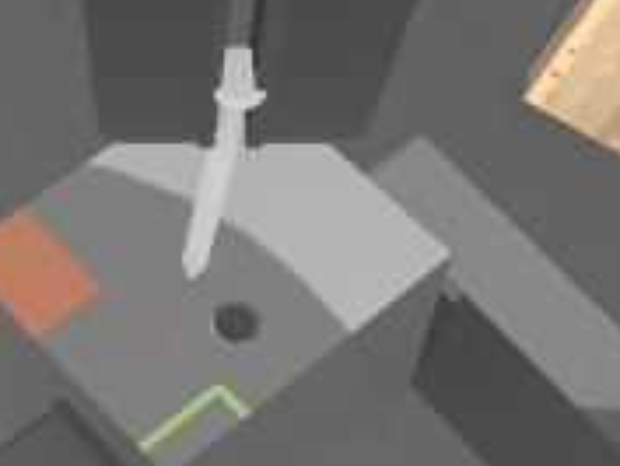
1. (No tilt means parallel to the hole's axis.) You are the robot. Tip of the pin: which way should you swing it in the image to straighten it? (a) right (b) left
a
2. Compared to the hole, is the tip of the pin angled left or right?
Left.
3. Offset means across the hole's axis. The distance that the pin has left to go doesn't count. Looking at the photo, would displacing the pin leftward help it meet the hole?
No
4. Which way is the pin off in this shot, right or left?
It's off to the left.
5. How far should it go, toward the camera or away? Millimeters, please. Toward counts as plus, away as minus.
-4 mm
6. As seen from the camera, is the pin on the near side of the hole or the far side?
near
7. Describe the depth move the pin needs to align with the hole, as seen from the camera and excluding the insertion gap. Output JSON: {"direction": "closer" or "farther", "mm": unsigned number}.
{"direction": "farther", "mm": 4}
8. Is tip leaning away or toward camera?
away
